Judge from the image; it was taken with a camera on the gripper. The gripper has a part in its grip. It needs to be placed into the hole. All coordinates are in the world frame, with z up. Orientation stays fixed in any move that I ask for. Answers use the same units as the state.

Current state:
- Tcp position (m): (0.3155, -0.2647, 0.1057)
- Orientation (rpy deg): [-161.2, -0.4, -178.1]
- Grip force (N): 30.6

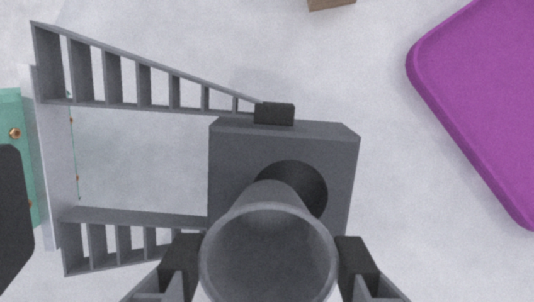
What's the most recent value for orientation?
[-161.2, -0.4, -178.1]
